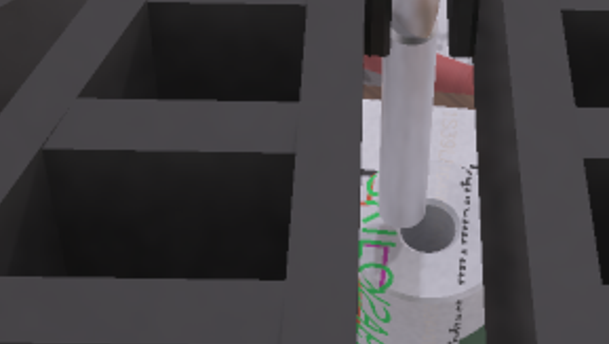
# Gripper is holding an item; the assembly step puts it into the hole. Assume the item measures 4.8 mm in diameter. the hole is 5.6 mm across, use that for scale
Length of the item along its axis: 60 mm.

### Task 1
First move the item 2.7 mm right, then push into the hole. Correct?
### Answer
Yes. It's already straight, so go ahead.
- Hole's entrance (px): (428, 225)
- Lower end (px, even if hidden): (401, 210)
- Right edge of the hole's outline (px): (455, 227)
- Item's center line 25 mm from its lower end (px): (410, 36)
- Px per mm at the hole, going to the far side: 8.6
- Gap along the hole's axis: 2.4 mm
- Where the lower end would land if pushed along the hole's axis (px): (401, 225)
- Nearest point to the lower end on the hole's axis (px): (429, 211)
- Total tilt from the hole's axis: 0°
